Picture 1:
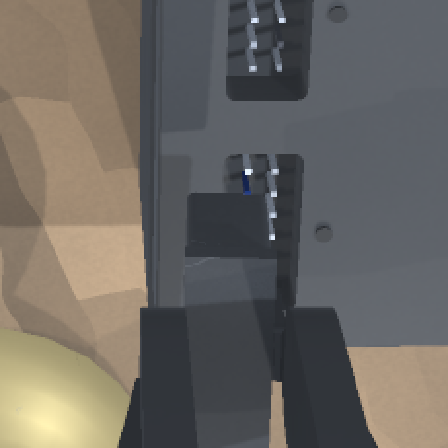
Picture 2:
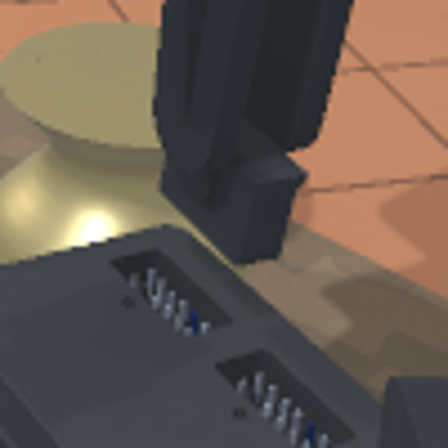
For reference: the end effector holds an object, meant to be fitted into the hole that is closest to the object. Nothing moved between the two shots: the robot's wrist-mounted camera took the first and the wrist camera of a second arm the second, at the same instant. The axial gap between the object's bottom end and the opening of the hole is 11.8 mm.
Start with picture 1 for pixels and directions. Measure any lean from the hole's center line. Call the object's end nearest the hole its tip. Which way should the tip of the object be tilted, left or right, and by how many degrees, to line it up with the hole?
Left, 3 degrees
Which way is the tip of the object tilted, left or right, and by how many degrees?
Right, 3 degrees
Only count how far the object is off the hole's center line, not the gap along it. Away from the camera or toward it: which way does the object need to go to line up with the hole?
away
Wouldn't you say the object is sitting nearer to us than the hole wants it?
Yes
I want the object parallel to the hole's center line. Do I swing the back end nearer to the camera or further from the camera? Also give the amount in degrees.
Further, 5°
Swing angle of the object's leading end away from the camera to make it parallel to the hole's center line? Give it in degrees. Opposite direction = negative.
-5
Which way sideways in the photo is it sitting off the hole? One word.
left
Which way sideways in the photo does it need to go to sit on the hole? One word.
right
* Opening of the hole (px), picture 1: (260, 234)
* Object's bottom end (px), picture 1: (224, 276)
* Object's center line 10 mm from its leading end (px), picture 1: (226, 328)
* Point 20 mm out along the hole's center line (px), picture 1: (280, 341)
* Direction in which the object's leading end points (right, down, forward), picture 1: [0.04, -0.34, 0.94]
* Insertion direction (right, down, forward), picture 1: [-0.02, -0.40, 0.92]
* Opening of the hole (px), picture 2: (170, 291)
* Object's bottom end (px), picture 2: (217, 223)
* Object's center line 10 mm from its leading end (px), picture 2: (231, 165)
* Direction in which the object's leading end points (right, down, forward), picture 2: [-0.15, 0.89, 0.42]
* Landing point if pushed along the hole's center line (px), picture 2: (209, 291)
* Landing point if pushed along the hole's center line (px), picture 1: (215, 216)
